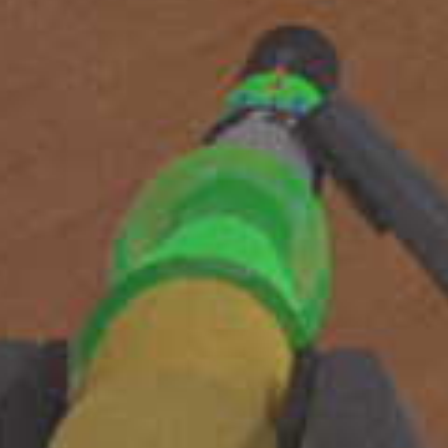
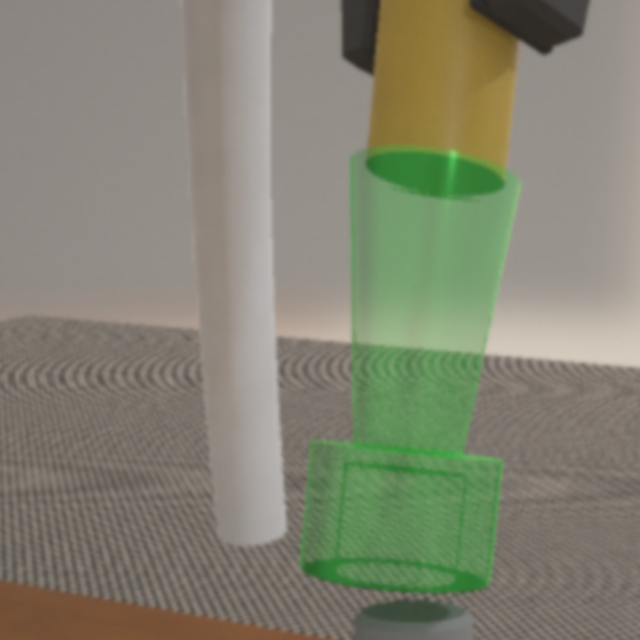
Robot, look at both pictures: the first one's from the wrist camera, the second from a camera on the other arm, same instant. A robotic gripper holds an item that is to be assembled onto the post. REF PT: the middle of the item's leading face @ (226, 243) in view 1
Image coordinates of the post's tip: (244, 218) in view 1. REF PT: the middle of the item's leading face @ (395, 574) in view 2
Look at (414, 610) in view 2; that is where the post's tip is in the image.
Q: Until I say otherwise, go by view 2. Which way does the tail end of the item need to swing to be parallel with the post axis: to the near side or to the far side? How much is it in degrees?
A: 0 degrees

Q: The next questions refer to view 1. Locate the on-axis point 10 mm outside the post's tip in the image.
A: (238, 235)

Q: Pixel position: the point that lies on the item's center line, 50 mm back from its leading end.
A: (204, 333)

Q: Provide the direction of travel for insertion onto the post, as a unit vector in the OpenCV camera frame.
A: [0.03, -0.08, 1.00]

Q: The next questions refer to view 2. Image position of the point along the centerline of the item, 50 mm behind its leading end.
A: (425, 280)

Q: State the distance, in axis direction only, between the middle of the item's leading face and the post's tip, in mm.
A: 6 mm

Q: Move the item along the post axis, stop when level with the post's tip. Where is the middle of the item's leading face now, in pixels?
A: (395, 610)

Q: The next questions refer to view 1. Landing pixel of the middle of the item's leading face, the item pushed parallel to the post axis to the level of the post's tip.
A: (230, 232)
